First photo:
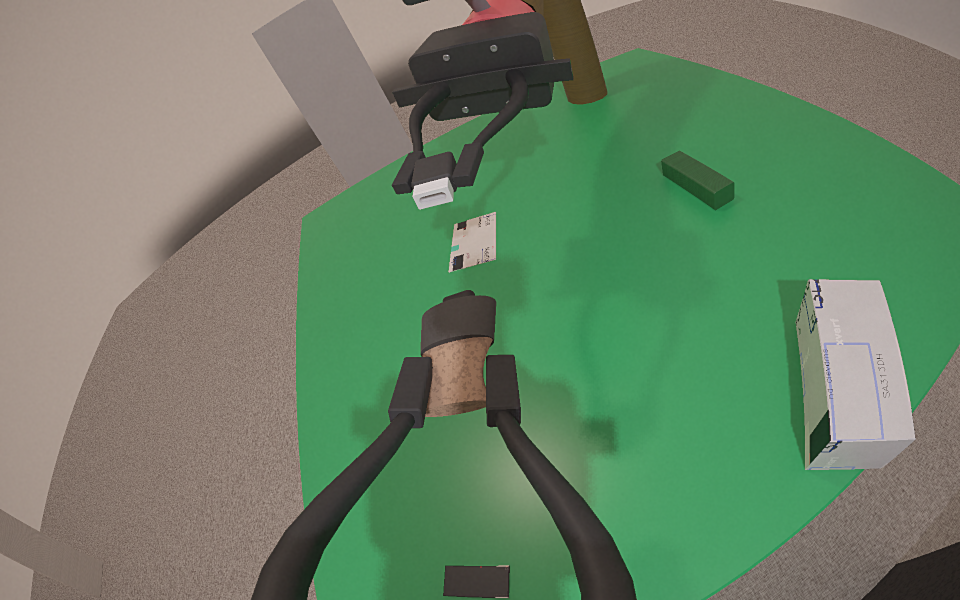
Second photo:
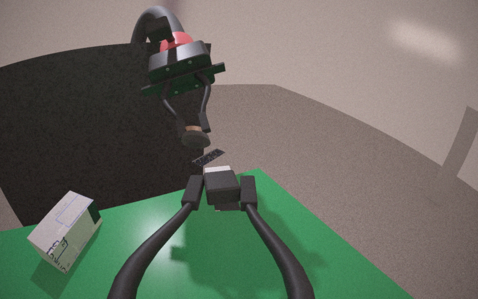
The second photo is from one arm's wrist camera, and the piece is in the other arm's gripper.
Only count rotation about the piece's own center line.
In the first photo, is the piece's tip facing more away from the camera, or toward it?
Away
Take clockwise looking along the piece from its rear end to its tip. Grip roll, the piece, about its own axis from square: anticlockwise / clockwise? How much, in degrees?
26 degrees anticlockwise
